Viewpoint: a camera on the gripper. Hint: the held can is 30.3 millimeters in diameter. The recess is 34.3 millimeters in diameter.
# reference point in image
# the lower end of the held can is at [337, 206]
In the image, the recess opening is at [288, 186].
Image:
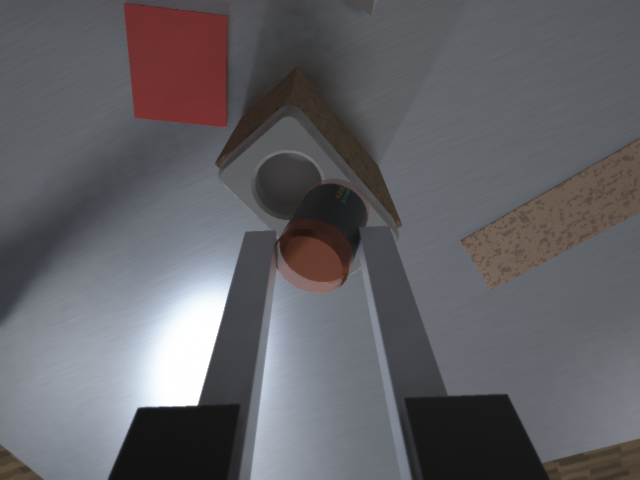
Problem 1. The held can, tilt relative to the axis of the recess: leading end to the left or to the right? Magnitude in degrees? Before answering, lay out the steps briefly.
Leading end at [337, 206]
30 mm back along its center line: [320, 242]
If it were straight, that would be at [342, 238]
The difference has a component of 21.6 px to the left
At about 2.48 px/mm, that's 21.6 / 2.48 = 8.7 mm
Its tail end leans asin(8.7 / 30) = 17° that way, so its leading end points to the right
Final answer: Right, 17°
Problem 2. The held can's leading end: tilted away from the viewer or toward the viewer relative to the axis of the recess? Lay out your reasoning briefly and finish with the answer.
Leading end at [337, 206]
30 mm back along its center line: [320, 242]
If it were straight, that would be at [342, 238]
The difference has a component of 5.9 px away from the viewer
At about 2.16 px/mm, that's 5.9 / 2.16 = 2.7 mm
Its tail end leans asin(2.7 / 30) = 5° that way, so its leading end points toward the viewer
Final answer: Toward
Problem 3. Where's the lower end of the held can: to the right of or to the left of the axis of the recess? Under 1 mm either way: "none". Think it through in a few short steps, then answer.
Leading end at [337, 206], recess at [288, 186]
Gap along the axis ≈ 24.9 mm
Pushed straight in, it lands at [335, 186]
Its miss has a component of 46.7 px to the right
Scale that way ≈ 1.96 px/mm
Offset = 46.7 / 1.96 = 23.8 mm
Final answer: Right
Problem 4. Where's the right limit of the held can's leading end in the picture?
[366, 210]
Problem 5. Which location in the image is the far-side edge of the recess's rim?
[289, 216]
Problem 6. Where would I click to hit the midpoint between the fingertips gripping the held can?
[317, 241]
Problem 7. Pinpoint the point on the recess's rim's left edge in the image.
[255, 186]
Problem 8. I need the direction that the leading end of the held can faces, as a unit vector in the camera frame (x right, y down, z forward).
[0.28, -0.55, 0.79]
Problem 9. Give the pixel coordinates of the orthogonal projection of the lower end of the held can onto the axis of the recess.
[286, 207]
